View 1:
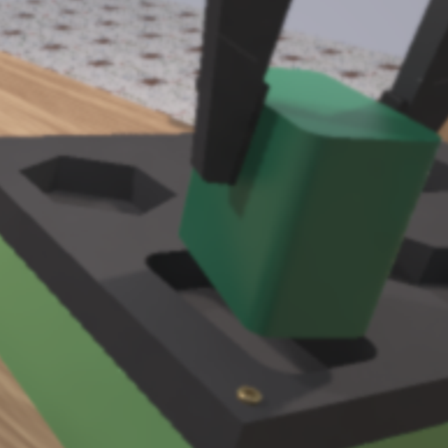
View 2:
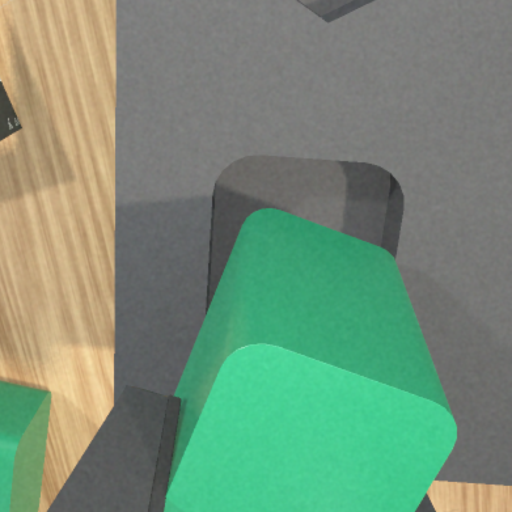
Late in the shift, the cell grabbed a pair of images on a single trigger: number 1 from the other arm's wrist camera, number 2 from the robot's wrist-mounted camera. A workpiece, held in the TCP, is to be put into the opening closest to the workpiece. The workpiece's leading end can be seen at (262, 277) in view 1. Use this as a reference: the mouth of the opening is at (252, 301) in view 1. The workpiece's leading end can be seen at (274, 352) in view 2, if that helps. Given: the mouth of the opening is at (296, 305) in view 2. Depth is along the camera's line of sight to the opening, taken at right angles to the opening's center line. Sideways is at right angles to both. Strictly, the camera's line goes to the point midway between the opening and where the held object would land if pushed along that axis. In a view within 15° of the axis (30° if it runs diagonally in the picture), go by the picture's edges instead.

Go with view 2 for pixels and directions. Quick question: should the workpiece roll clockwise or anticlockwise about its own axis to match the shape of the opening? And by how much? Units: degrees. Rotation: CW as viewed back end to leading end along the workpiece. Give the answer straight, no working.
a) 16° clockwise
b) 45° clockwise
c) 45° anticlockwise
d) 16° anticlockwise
d

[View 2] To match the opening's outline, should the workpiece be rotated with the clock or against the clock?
against

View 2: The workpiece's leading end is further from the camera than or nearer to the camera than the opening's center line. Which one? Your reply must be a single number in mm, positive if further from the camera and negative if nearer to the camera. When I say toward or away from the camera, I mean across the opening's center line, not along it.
+3.3

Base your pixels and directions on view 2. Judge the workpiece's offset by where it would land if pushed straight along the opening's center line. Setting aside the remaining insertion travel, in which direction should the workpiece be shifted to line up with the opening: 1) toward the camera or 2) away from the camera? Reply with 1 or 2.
1

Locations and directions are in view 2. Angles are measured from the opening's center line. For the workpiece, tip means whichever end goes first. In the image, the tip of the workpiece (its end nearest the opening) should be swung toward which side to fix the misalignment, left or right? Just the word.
left
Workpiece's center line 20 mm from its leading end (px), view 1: (289, 186)
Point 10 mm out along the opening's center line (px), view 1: (265, 260)
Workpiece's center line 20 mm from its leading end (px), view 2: (272, 435)
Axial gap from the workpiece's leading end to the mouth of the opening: 8.6 mm
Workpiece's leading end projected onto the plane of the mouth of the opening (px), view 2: (273, 324)
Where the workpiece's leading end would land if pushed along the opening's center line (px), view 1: (251, 312)
